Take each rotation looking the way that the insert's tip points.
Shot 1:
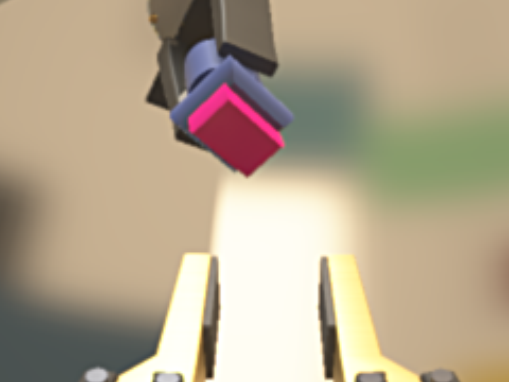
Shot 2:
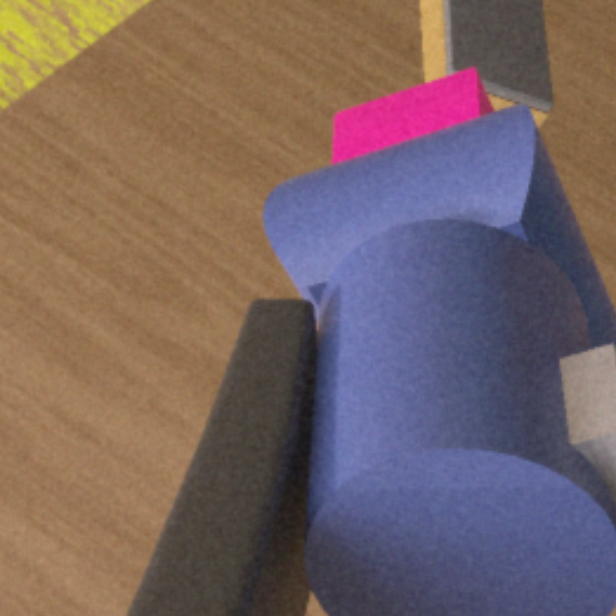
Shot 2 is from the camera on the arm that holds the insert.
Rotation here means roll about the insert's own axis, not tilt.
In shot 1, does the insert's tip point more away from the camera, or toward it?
Toward

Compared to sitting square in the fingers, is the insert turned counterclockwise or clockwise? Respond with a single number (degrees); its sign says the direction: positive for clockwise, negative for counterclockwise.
-20
